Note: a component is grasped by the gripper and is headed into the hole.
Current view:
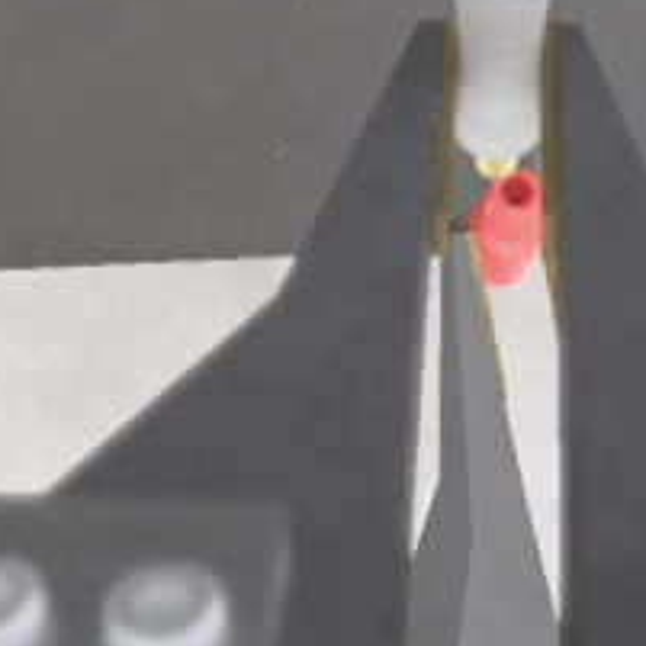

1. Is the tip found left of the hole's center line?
yes
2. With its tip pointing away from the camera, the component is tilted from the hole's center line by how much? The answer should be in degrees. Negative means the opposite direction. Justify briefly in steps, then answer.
If it were straight, the component would be seen about 24° from end-on
It's seen about 25° from end-on
Its back end leans 25 - 24 = 1° away from the camera, so its tip points toward the camera
Final answer: -1
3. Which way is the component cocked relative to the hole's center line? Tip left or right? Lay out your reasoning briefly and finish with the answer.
Tip at x=496, y=160
20 mm back along its center line: x=499, y=56
If it were straight, that would be at x=521, y=63
The difference has a component of 23.0 px left
At about 12.2 px/mm, that's 23.0 / 12.2 = 1.9 mm
Its back end leans asin(1.9 / 20) = 5° that way, so its tip points right
Final answer: right
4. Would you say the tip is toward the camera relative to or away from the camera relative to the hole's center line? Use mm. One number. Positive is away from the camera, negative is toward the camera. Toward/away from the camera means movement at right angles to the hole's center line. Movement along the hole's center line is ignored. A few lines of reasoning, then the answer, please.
Tip at x=496, y=160, hole at x=517, y=191
Gap along the axis ≈ 67.2 mm
Pushed straight in, it lands at x=439, y=378
Its miss has a component of 201.2 px toward the camera
Scale that way ≈ 7.51 px/mm
Offset = 201.2 / 7.51 = 26.8 mm
Final answer: -26.8
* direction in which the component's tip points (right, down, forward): [-0.01, 0.49, 0.87]
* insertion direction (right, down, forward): [-0.10, 0.46, 0.88]
